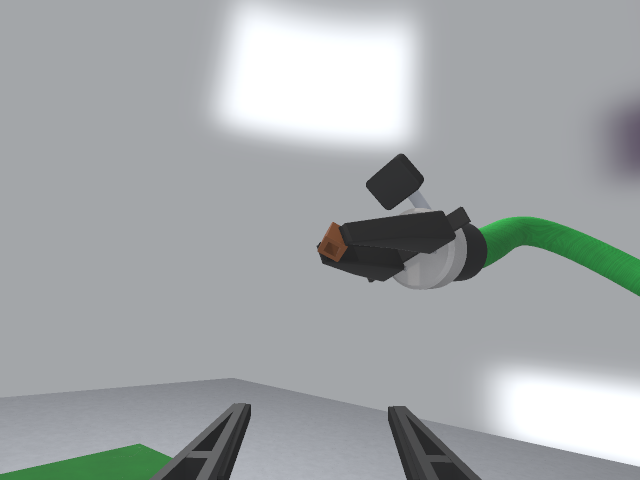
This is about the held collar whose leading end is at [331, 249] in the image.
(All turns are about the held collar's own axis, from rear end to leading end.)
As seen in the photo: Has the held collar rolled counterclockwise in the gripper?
yes

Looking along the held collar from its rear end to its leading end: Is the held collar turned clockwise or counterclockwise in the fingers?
clockwise

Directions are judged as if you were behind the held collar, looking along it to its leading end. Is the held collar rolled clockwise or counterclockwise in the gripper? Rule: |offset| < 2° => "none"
clockwise
